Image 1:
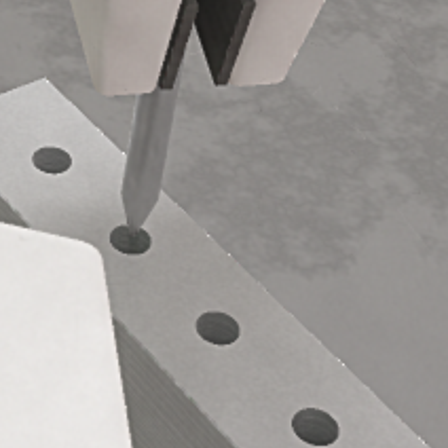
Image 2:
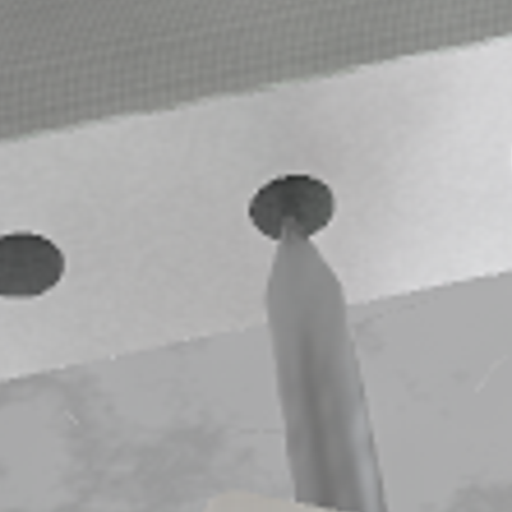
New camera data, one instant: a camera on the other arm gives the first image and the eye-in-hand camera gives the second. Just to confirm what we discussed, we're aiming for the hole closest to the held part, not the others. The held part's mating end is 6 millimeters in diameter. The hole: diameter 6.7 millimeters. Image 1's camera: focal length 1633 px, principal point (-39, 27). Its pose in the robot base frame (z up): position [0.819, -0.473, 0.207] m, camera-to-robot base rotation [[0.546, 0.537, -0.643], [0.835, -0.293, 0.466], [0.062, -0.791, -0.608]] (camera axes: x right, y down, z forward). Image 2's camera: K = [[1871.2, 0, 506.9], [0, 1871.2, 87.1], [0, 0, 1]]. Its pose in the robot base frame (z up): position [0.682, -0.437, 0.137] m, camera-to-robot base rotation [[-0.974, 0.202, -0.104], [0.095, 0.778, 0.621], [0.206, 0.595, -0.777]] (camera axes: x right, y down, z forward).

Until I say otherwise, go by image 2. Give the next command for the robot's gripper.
It's lined up and straight, so guide it straight in.
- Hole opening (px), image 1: (130, 239)
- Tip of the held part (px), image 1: (132, 235)
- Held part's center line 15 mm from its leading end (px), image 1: (145, 165)
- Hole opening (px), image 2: (292, 208)
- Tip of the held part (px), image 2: (289, 219)
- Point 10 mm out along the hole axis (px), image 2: (308, 295)
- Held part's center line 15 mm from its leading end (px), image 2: (314, 355)
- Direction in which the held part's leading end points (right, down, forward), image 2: [-0.21, -0.60, 0.78]
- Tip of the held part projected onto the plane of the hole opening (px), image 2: (288, 209)
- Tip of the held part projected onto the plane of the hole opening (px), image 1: (131, 241)
